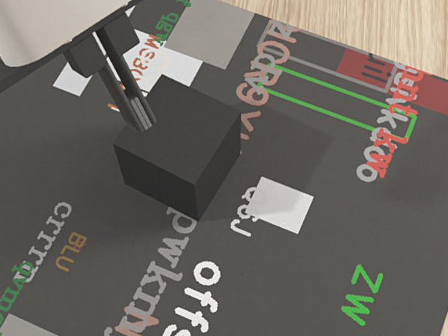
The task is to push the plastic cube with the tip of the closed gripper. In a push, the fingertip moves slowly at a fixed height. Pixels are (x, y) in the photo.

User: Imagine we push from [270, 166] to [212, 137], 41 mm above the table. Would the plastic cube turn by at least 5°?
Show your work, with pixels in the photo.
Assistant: In the photo, it goes mostly left.
The center of mass is at [180, 149]. Projected to the push's height, it's at [179, 143].
The push's line passes above the center of mass.
Pushing left, above the center of mass, turns it counterclockwise.
Answer: Yes.
